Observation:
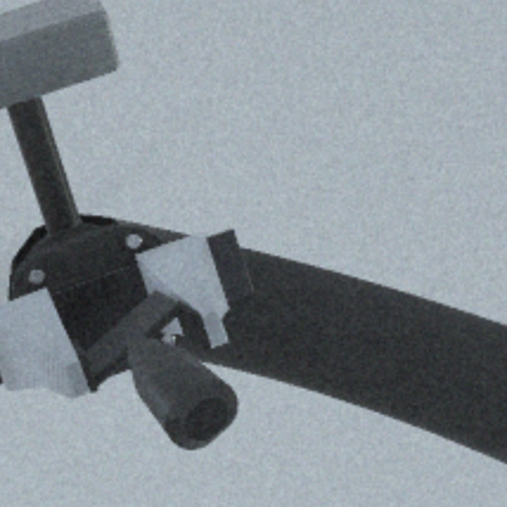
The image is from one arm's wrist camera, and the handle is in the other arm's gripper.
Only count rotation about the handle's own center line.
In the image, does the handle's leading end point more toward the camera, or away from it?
Toward

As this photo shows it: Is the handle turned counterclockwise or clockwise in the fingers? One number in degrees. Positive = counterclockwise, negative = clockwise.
22

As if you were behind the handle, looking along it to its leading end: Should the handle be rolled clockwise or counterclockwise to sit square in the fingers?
Counterclockwise

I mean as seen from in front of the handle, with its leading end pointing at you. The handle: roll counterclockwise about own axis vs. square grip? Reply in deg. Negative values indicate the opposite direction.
22

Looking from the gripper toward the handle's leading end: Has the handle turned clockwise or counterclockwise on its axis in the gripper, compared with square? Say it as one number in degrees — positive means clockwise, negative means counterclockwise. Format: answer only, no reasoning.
22
